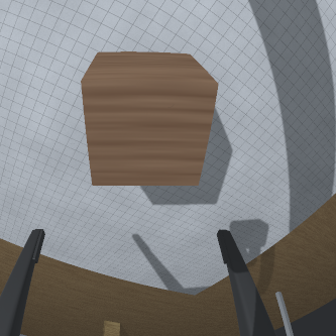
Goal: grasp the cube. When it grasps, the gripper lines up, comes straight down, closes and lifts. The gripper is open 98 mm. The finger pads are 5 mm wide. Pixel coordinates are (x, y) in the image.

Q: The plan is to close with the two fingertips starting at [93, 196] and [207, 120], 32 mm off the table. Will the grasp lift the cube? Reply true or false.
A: false
